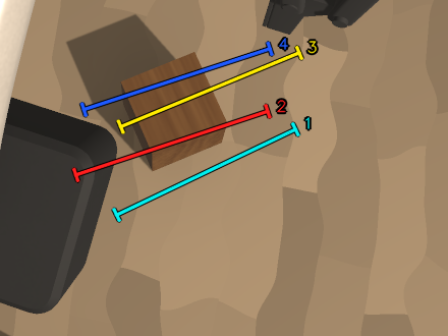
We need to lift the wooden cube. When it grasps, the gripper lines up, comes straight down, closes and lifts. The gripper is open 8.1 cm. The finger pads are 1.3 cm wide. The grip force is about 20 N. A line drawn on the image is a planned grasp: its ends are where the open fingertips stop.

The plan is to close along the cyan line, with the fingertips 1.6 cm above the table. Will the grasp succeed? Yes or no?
No
